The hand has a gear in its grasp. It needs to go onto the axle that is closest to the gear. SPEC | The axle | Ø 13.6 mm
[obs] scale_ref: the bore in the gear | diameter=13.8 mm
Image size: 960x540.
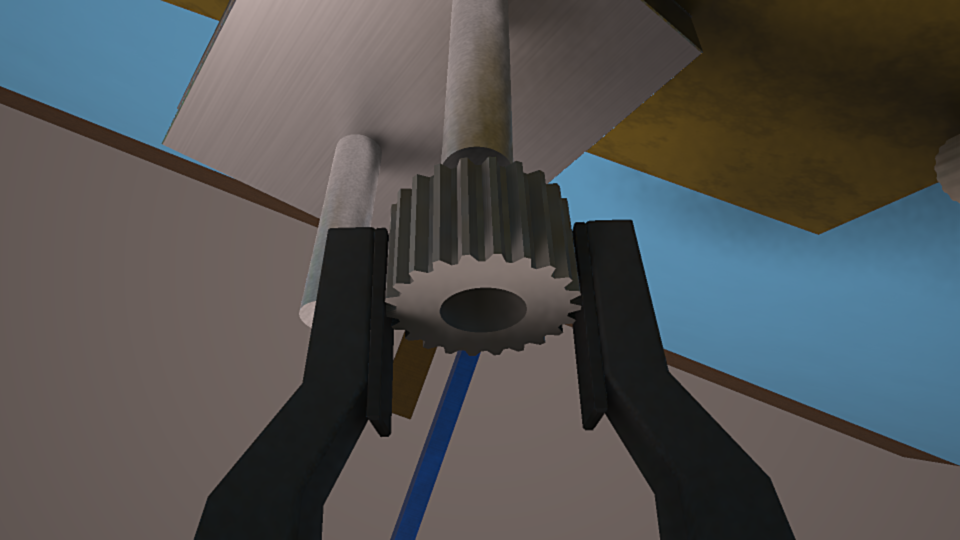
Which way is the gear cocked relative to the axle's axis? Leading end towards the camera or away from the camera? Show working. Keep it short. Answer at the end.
If it were straight, the gear would be seen about 47° from end-on
It's seen about 51° from end-on
Its rear end leans 51 - 47 = 4° away from the camera, so its leading end points towards the camera
=> Towards
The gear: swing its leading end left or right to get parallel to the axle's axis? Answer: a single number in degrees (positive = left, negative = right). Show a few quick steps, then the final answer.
Leading end at (479,219)
10 mm back along its center line: (481,266)
If it were straight, that would be at (479,264)
The difference has a component of 2.5 px right
At about 6.08 px/mm, that's 2.5 / 6.08 = 0.4 mm
Its rear end leans asin(0.4 / 10) = 2° that way, so its leading end points left
=> -2
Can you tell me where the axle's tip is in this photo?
(477,174)
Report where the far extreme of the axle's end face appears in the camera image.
(476,200)
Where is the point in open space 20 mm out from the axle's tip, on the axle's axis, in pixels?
(475,257)
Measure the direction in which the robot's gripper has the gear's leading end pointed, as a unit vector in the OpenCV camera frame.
[-0.03, -0.82, 0.57]
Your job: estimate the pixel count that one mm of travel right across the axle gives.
5.4
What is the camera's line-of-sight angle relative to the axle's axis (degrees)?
43°
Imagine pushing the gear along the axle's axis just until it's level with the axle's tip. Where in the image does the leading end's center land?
(480,173)
